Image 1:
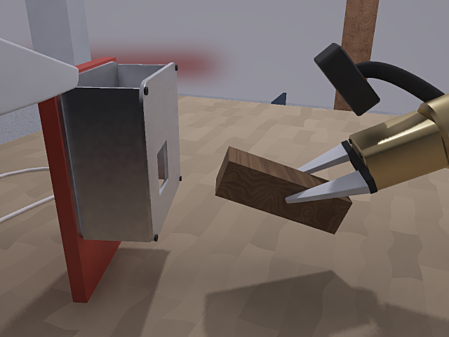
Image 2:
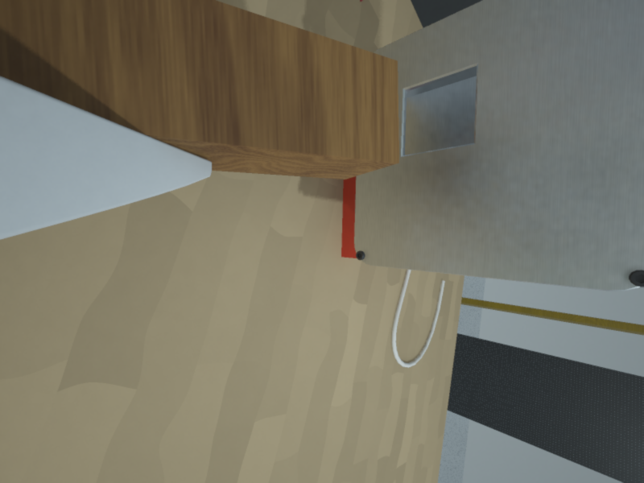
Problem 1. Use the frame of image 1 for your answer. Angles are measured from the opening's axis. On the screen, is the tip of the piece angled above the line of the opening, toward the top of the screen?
Yes

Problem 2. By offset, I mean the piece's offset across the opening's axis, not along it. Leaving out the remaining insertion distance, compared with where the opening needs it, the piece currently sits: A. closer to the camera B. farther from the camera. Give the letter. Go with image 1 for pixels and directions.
B

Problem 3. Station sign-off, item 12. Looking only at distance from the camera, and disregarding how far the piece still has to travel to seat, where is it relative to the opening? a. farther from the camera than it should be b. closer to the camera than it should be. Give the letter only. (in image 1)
a

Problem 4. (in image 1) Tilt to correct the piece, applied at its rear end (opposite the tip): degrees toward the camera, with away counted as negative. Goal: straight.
11°

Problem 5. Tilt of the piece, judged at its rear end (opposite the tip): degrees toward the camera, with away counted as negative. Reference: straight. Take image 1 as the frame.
-11°
